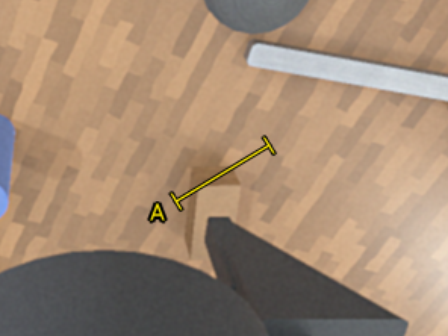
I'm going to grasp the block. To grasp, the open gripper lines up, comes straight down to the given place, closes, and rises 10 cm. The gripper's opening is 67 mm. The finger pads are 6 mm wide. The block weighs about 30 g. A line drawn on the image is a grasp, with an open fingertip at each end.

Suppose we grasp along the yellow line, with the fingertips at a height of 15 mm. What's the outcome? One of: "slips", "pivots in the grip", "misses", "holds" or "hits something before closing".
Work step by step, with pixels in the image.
Open fingertips: [176, 201] and [269, 145]
Way in: clear.
The fingers overlap it by 7 mm from their tips.
They meet a corner or a slope.
That's too steep for friction to hold.
Answer: slips
